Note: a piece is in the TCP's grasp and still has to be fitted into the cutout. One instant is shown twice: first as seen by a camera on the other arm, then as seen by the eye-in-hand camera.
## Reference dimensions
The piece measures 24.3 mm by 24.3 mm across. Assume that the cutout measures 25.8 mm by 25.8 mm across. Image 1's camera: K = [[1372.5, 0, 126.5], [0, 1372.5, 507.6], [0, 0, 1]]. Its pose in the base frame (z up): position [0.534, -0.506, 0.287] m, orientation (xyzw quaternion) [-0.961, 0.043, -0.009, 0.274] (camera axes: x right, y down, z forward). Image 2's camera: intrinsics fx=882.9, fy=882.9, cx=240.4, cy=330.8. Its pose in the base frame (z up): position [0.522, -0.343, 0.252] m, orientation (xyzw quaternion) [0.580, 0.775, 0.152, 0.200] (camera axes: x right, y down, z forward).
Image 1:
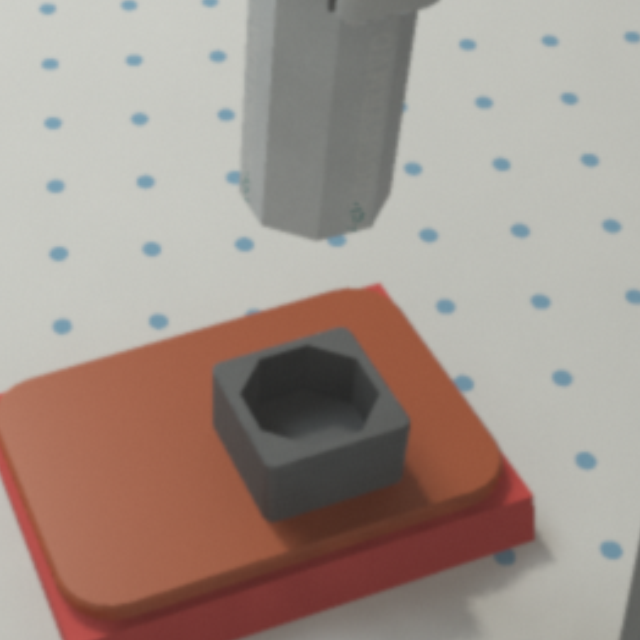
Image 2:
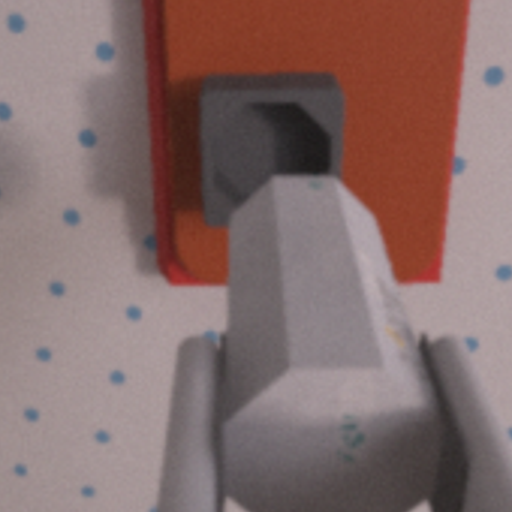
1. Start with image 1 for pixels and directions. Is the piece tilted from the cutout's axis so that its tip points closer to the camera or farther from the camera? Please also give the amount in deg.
1° closer

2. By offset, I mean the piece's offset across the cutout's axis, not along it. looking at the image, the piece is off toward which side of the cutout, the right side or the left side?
the left side

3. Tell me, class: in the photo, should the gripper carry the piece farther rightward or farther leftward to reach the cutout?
It should carry it farther rightward.

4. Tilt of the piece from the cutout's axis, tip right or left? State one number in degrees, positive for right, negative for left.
-1

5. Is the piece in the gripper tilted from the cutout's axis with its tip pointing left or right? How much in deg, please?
1° left

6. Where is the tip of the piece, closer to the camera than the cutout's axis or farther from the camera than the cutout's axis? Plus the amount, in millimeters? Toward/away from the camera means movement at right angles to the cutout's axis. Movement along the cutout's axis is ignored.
3 mm farther

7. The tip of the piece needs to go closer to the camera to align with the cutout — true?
Yes
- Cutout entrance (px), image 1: [309, 393]
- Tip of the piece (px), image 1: [314, 192]
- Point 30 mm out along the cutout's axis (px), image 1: [317, 280]
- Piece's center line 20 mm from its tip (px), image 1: [324, 93]
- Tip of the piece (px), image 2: [300, 244]
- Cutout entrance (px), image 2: [271, 161]
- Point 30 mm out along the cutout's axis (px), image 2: [276, 209]
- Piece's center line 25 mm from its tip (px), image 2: [310, 314]
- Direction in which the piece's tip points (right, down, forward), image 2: [0.00, -0.50, 0.87]
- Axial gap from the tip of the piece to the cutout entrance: 47 mm
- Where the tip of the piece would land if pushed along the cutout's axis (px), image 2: [287, 161]
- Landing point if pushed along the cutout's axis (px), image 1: [302, 382]
